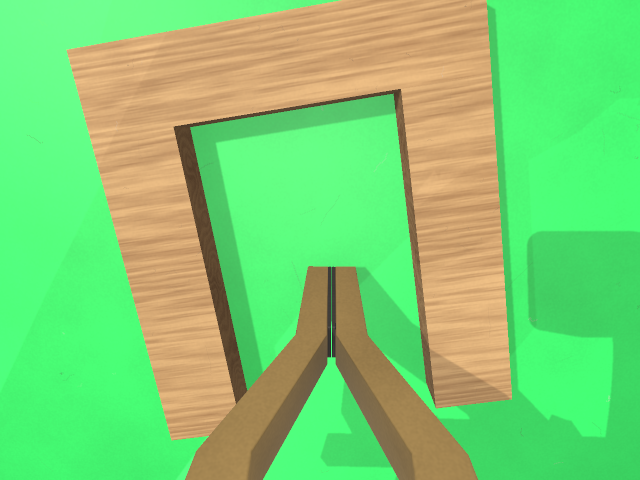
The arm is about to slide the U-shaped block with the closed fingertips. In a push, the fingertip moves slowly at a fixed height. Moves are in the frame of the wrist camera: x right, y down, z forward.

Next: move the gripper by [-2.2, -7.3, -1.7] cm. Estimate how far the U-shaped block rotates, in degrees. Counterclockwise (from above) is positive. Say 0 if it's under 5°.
0
